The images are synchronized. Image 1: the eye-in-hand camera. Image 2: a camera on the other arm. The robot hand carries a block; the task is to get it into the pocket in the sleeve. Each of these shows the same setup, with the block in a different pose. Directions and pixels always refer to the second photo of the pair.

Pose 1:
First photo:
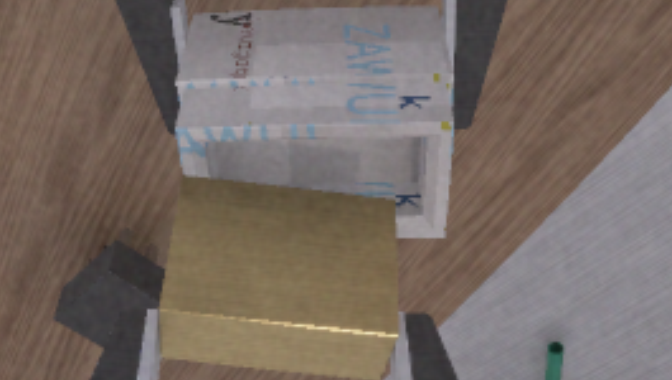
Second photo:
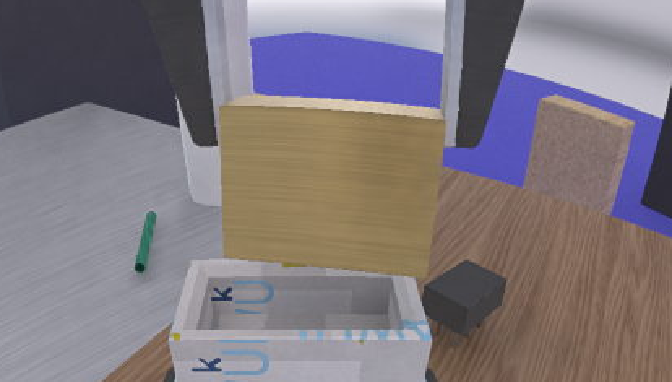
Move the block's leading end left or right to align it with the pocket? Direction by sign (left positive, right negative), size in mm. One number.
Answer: 5
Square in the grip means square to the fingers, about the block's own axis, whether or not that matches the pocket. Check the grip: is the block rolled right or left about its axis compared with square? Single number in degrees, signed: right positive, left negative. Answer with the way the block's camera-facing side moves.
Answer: -5
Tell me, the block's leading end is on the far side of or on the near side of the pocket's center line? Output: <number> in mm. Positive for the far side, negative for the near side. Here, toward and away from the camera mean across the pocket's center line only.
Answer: -4
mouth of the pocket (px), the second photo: (300, 293)

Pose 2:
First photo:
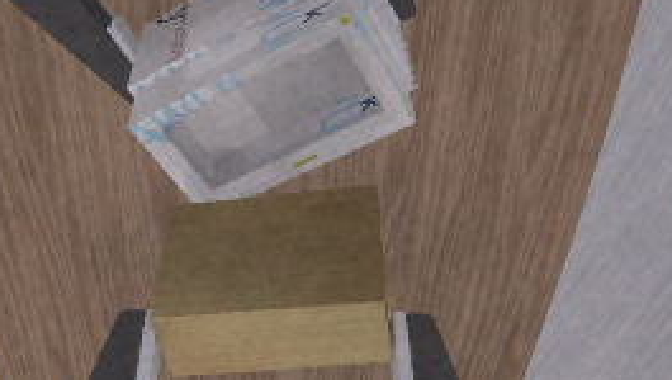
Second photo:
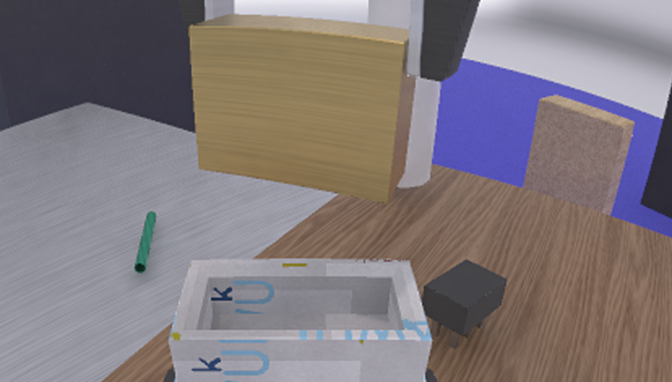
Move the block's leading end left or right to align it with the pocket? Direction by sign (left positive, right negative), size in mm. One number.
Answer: 0
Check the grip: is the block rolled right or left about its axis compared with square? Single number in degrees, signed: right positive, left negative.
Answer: 10
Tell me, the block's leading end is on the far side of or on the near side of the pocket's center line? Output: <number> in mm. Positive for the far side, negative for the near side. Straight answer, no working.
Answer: 4
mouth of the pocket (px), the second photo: (300, 293)

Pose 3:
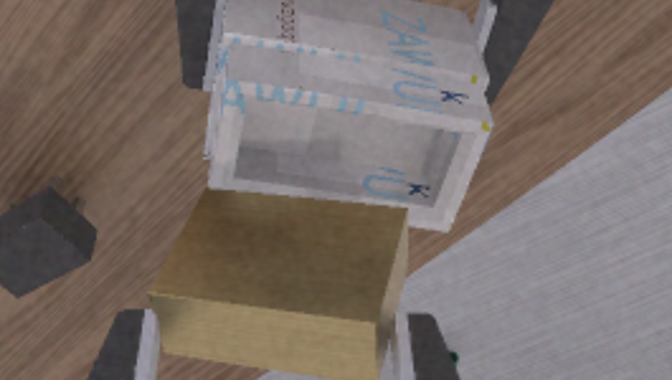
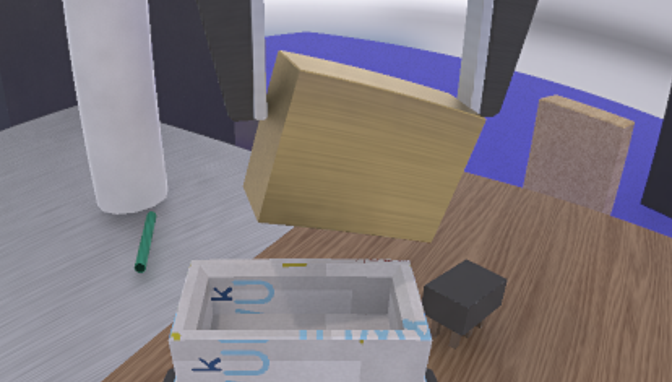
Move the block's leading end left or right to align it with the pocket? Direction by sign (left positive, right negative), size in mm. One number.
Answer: 7
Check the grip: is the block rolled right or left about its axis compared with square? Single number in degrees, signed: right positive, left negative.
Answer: 6
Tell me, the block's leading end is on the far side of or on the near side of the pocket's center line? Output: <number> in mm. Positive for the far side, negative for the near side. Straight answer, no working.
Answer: 3
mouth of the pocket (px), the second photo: (300, 293)

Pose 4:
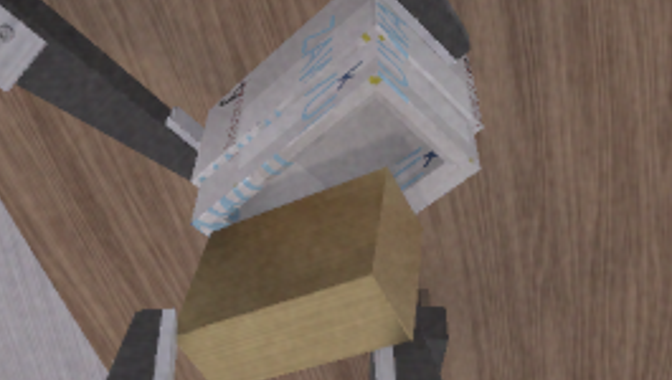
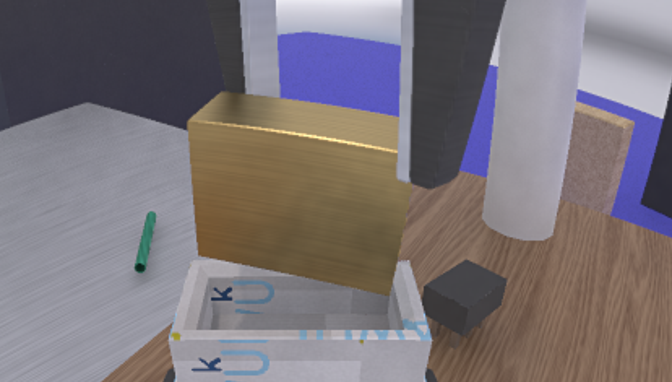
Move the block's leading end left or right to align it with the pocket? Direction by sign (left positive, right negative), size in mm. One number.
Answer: 0
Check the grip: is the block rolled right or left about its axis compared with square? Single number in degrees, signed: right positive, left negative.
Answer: 31
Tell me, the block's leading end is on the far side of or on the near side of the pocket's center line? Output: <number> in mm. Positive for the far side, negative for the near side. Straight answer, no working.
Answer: -3
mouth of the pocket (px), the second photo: (300, 293)

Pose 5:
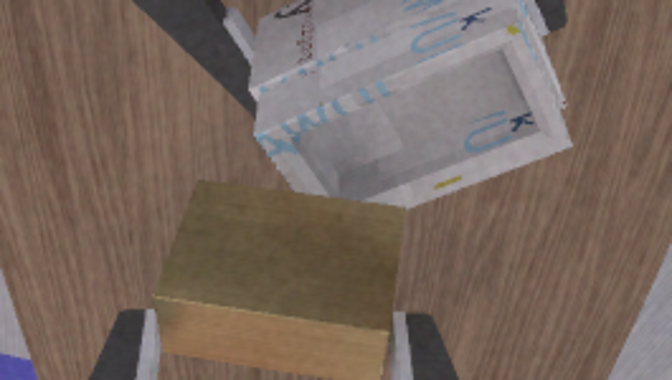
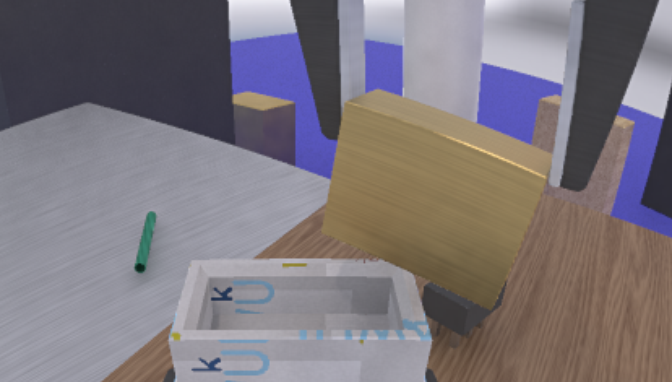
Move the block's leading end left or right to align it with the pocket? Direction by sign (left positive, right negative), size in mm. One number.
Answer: 22
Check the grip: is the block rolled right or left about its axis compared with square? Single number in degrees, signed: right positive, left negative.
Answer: 0
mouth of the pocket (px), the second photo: (300, 293)

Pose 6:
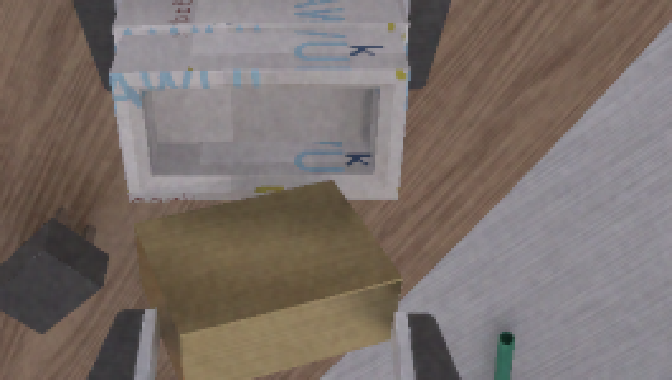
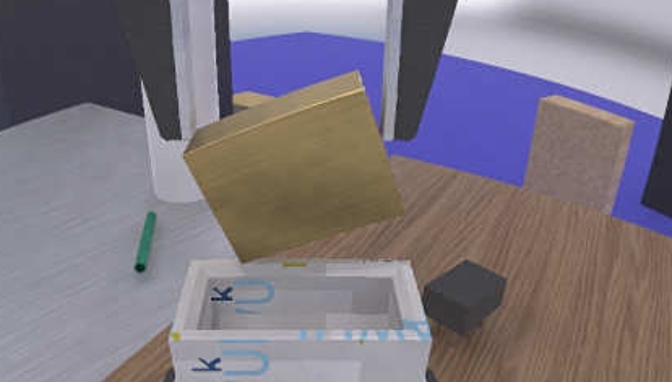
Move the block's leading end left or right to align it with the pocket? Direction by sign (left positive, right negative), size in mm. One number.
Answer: 4
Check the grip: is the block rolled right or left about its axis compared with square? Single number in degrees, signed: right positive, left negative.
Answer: -1
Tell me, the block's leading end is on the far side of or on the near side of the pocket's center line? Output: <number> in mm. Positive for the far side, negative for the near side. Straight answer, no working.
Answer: 13
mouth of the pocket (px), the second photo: (300, 293)
